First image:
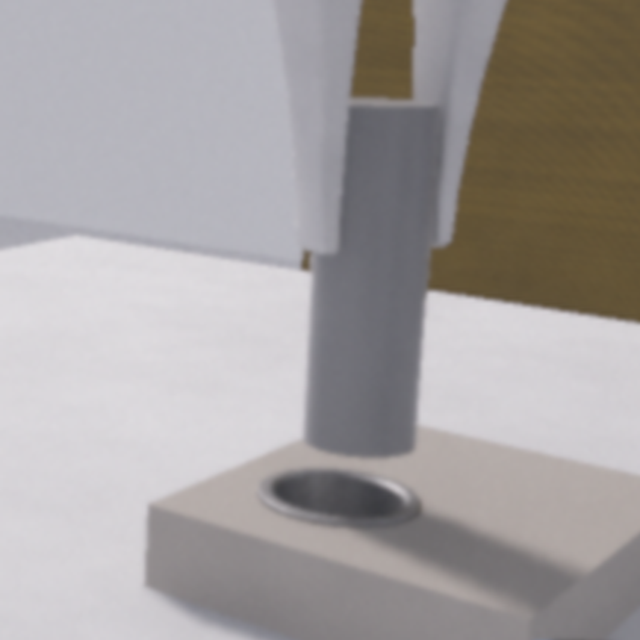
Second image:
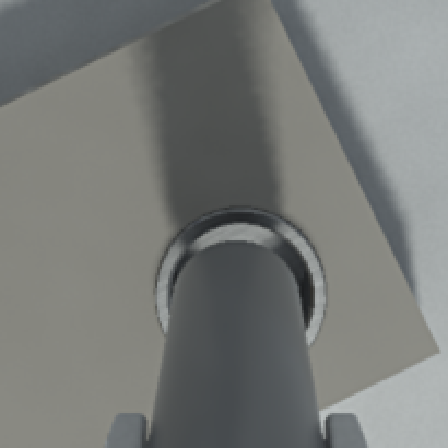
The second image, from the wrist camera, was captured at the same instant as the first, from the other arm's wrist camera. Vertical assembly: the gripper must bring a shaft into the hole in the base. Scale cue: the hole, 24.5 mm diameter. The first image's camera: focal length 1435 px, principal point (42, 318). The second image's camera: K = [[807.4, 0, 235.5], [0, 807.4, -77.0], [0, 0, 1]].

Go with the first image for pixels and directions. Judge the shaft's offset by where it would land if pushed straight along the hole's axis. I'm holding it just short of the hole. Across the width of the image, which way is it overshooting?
To the right.

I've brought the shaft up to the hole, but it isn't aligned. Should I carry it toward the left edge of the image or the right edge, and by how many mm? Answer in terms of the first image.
The left edge, 3 mm

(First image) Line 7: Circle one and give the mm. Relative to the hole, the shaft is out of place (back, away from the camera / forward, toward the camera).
Forward, toward the camera, 2 mm

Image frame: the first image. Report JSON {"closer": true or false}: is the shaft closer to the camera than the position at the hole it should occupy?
{"closer": true}

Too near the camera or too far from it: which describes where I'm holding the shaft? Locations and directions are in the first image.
Too near the camera.
